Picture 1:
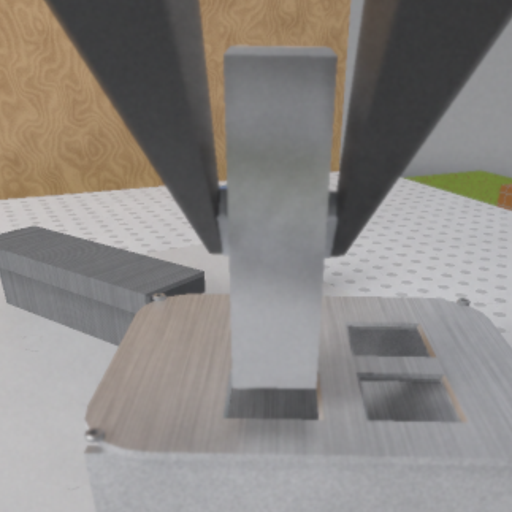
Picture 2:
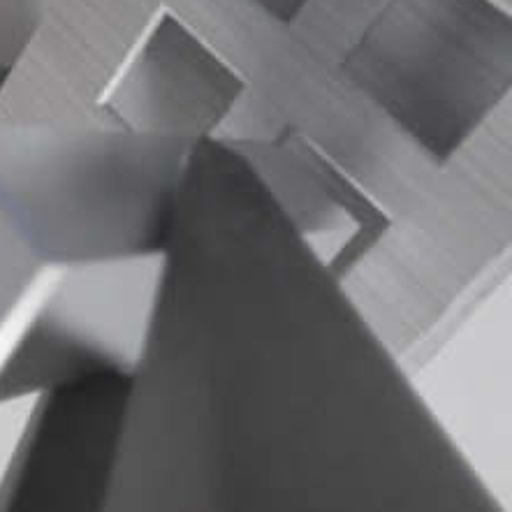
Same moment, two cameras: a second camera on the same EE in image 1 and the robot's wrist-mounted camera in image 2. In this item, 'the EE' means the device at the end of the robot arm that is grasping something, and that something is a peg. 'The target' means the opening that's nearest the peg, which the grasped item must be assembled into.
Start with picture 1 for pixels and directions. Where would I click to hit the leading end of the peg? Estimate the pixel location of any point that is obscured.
[274, 372]

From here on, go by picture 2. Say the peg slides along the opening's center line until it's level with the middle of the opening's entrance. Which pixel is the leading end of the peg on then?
[299, 225]

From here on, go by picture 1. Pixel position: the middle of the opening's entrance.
[274, 393]

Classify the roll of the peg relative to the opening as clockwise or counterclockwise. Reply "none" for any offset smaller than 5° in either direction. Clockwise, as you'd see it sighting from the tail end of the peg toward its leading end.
none

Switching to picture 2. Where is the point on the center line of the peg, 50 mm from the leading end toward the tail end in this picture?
[78, 251]

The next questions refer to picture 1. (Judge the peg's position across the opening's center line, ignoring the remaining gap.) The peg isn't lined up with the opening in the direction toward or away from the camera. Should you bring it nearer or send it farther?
Farther

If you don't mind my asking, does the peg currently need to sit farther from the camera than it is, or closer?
farther

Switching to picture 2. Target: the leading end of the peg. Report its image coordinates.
[281, 227]

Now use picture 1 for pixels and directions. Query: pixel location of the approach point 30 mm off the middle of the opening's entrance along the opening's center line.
[275, 281]

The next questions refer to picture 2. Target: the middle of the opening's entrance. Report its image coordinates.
[295, 222]

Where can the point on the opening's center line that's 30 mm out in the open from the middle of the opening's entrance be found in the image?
[199, 233]

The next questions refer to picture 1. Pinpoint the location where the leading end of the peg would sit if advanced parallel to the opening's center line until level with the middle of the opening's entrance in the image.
[274, 395]

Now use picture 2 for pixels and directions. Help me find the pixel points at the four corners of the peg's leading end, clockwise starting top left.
[276, 151], [353, 225], [286, 304], [216, 229]

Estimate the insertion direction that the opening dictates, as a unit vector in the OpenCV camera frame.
[0.58, 0.02, 0.82]

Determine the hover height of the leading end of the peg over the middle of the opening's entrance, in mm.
7 mm

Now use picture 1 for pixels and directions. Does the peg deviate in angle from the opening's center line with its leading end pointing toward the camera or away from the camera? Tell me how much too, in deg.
0°

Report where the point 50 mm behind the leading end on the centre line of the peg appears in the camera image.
[278, 156]
